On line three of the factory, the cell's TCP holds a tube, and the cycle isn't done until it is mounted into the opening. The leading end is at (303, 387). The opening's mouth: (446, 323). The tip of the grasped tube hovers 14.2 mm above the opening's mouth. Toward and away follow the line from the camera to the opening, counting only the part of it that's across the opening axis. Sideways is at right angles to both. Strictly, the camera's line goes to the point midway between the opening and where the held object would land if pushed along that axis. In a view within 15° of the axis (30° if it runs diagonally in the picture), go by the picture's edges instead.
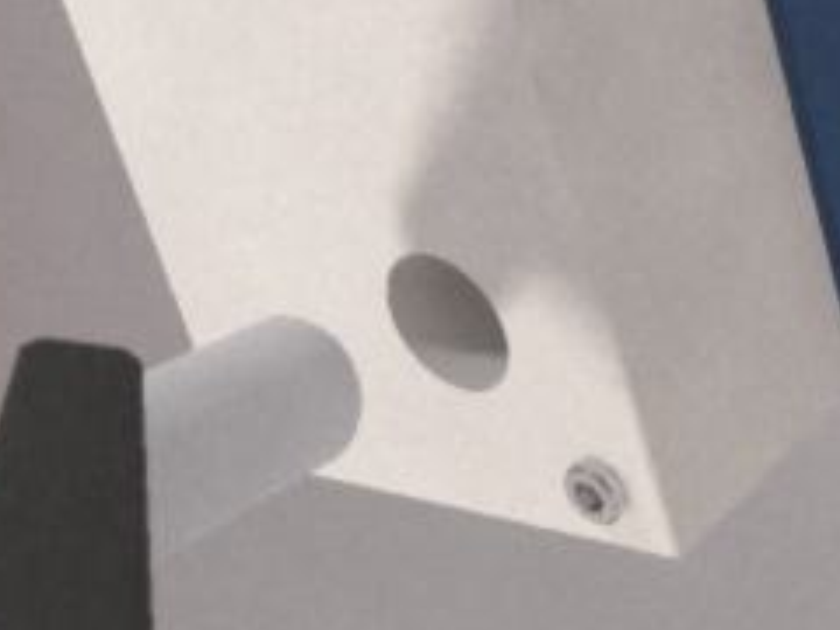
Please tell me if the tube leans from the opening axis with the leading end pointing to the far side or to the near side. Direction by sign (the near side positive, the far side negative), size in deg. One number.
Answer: -19

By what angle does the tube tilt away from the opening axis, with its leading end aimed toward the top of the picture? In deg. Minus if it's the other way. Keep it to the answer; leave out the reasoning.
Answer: -7
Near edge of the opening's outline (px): (484, 294)
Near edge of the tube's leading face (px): (348, 355)
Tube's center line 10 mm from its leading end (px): (216, 431)
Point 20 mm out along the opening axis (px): (262, 468)
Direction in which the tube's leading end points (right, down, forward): [0.52, -0.21, 0.83]
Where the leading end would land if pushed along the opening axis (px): (432, 287)
